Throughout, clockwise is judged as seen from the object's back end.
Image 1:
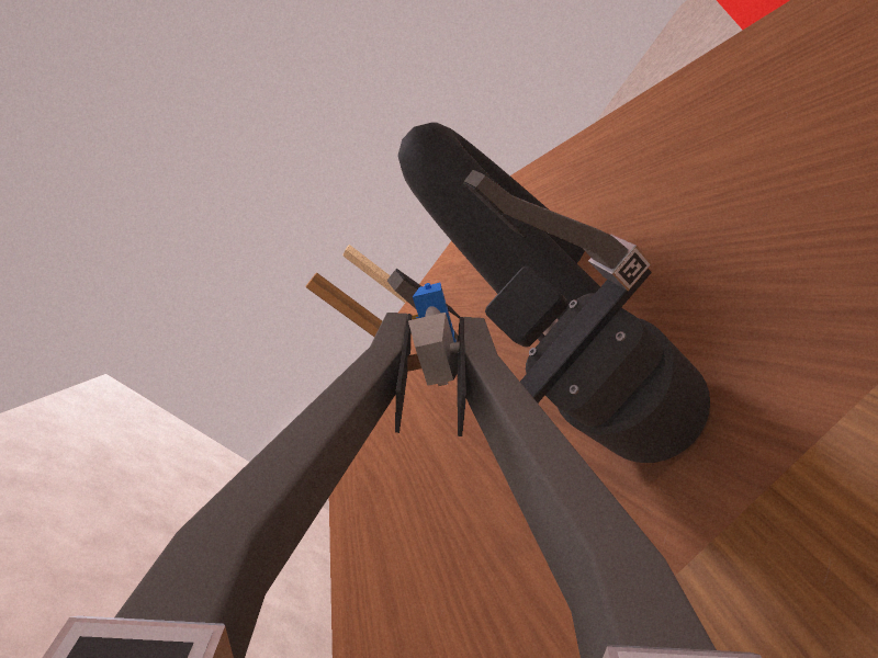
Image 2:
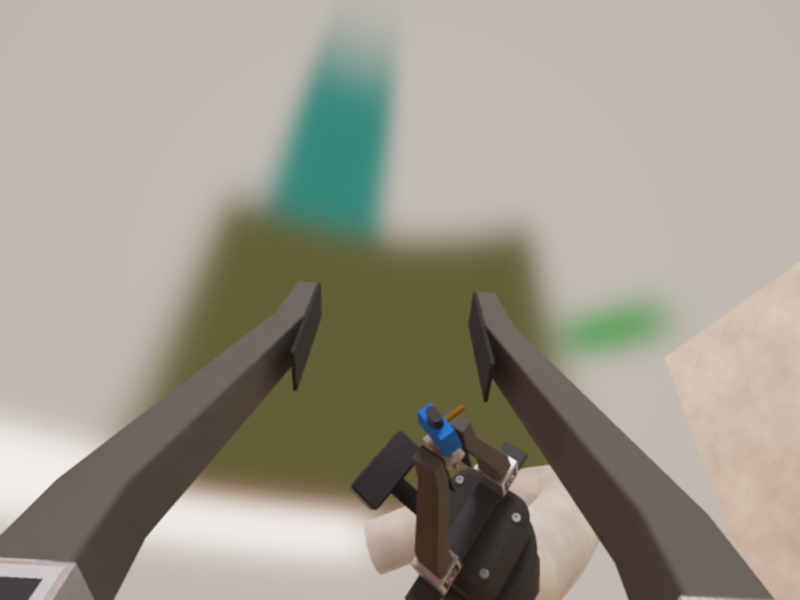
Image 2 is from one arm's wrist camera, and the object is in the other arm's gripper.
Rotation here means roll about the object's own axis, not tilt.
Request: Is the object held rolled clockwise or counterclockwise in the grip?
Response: Counterclockwise
